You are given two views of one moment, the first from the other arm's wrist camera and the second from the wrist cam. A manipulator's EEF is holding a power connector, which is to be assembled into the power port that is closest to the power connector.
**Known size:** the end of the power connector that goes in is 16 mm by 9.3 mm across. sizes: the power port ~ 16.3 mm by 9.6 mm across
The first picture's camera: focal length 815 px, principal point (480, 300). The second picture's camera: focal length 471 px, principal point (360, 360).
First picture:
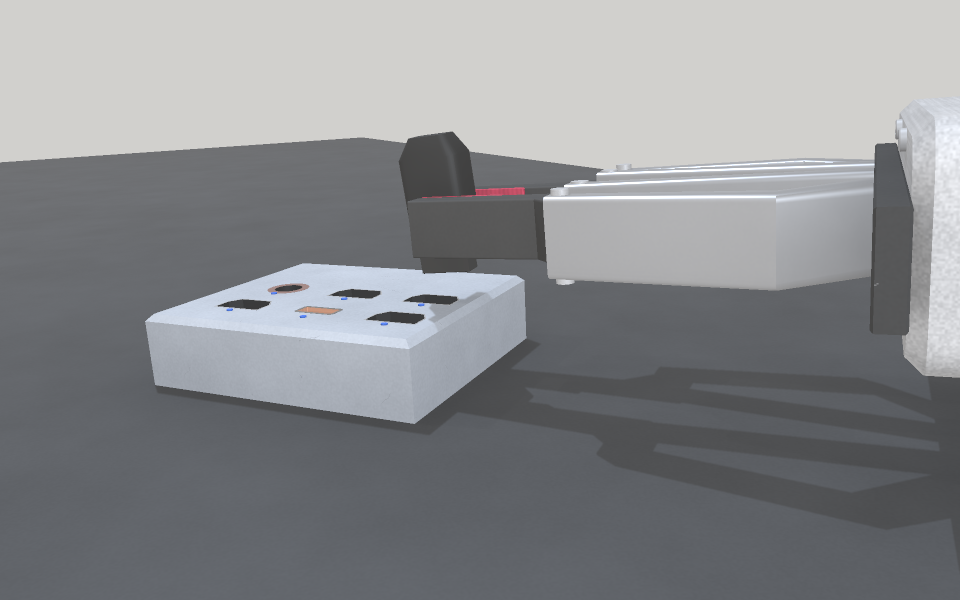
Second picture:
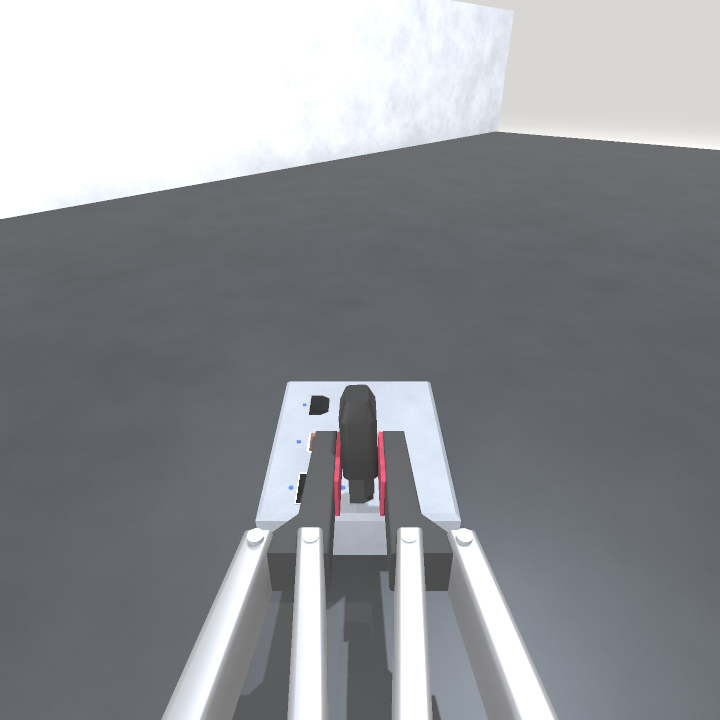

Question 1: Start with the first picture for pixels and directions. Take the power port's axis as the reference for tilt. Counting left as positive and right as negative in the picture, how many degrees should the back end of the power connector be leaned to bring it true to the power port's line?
-6°

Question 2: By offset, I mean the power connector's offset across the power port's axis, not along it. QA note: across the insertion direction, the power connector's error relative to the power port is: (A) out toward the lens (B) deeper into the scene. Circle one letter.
A

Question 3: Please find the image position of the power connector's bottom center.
(452, 268)

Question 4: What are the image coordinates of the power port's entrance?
(433, 299)

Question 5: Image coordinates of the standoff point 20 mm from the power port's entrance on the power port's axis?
(429, 235)

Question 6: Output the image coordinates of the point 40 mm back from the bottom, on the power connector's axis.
(430, 136)

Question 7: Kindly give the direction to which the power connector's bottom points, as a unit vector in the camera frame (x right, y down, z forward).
[0.15, 0.96, 0.25]

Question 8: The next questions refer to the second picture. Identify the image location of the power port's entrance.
(361, 487)

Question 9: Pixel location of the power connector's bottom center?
(362, 484)

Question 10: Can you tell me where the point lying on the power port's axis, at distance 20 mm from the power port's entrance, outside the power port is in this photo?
(361, 451)

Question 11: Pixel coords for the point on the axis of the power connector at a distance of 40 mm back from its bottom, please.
(356, 394)

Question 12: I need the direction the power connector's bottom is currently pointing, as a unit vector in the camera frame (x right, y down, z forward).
[0.05, 0.90, 0.44]

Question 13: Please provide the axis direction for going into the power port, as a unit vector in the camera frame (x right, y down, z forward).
[0.00, 0.85, 0.53]

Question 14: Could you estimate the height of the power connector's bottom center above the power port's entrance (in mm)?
10.0 mm

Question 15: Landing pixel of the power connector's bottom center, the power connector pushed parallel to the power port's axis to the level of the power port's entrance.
(362, 501)

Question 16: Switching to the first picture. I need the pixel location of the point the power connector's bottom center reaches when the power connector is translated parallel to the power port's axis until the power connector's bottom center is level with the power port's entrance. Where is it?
(454, 300)
